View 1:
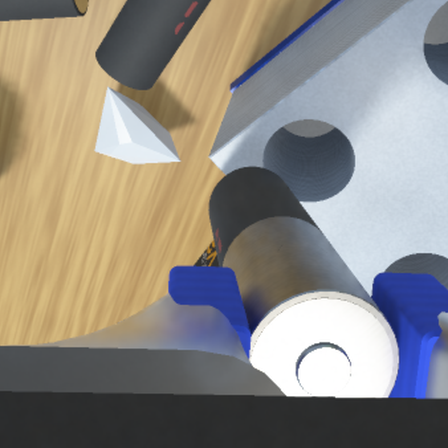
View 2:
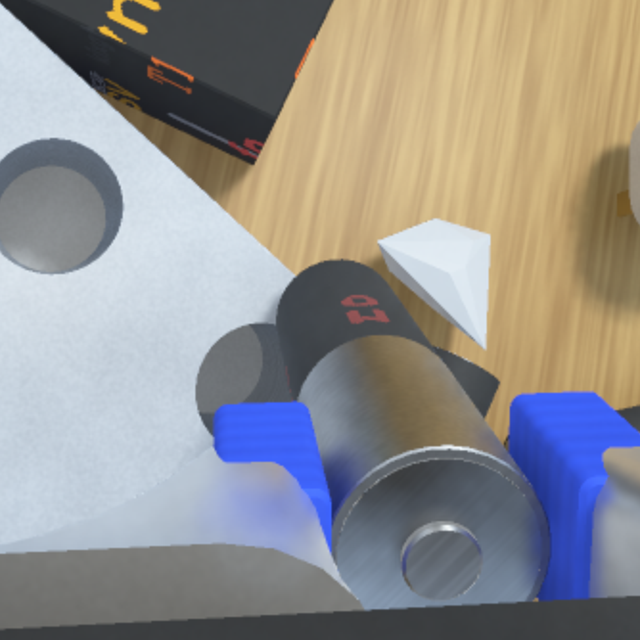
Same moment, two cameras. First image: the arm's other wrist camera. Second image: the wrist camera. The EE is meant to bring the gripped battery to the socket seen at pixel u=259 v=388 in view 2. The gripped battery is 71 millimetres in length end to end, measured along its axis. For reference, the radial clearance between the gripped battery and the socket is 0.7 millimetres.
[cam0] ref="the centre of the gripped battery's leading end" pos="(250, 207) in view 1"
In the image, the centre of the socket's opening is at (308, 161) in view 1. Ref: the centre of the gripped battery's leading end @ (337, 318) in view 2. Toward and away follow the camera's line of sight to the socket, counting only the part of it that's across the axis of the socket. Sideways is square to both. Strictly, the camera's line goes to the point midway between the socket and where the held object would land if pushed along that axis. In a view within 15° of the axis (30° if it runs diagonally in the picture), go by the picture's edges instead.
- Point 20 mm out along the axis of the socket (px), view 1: (308, 201)
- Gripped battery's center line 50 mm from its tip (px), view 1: (291, 298)
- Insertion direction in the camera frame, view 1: [0.15, -0.37, 0.92]
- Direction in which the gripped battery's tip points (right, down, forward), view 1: [-0.07, -0.16, 0.98]
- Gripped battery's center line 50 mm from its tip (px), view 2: (395, 454)
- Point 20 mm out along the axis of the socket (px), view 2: (292, 407)
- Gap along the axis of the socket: 5.6 mm
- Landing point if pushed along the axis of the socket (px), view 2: (326, 316)
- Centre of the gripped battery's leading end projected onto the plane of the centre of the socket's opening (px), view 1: (252, 196)

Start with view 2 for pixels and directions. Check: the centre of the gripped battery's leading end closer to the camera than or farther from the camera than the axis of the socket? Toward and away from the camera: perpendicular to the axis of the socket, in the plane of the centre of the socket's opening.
Farther

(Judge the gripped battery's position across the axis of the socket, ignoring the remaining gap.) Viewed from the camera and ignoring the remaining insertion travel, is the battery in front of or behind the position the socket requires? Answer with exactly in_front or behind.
behind

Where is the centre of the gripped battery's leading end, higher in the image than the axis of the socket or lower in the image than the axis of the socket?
Higher

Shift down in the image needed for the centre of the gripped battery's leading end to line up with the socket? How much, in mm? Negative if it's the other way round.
+15.6

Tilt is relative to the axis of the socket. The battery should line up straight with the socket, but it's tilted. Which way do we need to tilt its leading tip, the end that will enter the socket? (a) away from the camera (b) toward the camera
b

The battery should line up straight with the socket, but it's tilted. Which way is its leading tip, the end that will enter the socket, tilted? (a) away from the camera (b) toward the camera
a

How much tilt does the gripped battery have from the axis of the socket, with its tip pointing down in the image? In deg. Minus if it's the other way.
-17.1
